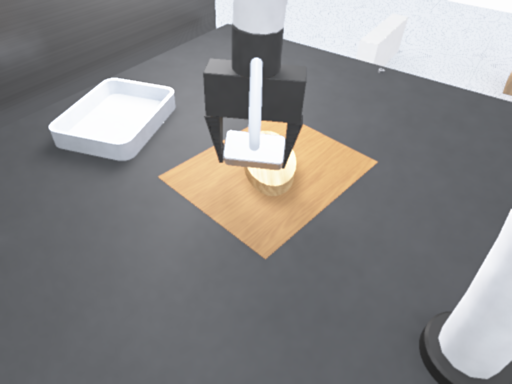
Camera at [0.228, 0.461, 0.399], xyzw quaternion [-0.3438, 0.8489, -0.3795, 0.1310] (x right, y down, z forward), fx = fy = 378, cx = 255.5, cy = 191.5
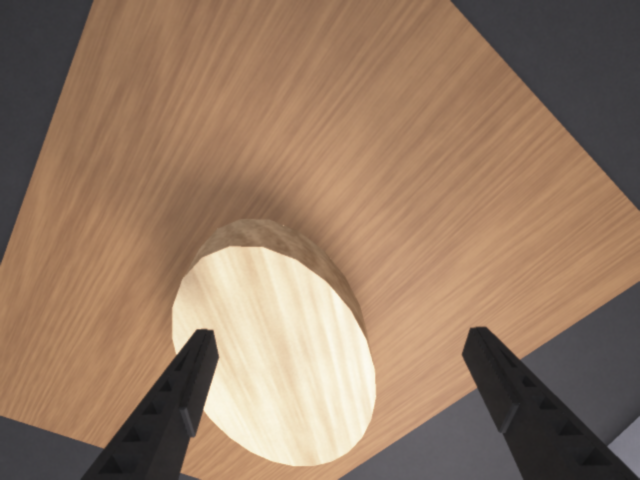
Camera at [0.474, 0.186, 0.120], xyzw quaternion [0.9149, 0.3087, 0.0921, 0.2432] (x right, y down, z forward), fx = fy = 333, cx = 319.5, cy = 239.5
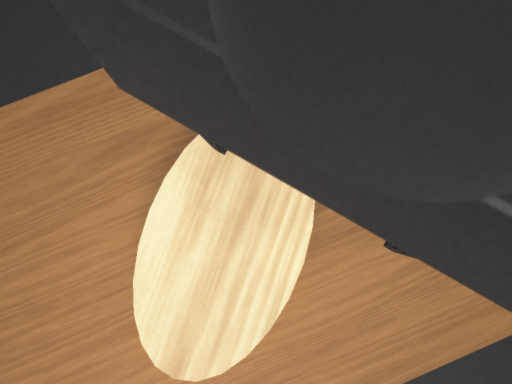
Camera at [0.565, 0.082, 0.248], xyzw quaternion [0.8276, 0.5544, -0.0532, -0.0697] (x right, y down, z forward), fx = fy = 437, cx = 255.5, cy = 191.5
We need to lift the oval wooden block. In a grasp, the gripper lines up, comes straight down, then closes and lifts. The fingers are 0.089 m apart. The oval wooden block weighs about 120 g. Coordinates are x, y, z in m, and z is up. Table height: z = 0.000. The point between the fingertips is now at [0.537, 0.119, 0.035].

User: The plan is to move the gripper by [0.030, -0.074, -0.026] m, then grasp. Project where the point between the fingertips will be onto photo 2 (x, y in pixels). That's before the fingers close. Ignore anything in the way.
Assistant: [294, 407]

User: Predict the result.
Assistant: It's held firmly, and lifts cleanly.
